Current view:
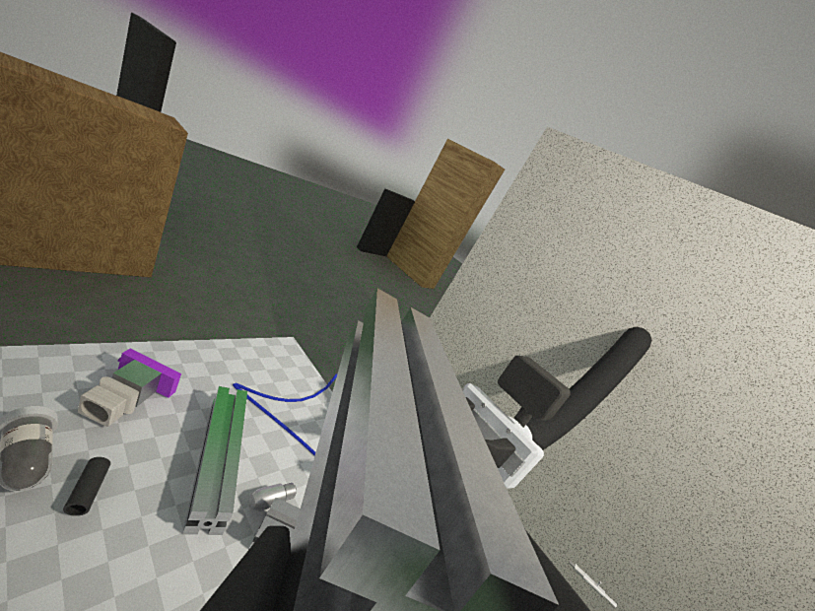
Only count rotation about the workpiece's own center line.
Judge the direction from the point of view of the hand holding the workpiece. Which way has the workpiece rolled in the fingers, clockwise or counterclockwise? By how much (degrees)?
Clockwise, 31°
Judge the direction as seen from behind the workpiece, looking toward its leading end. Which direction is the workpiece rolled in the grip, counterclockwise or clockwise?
Clockwise
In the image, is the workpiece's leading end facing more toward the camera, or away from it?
Away
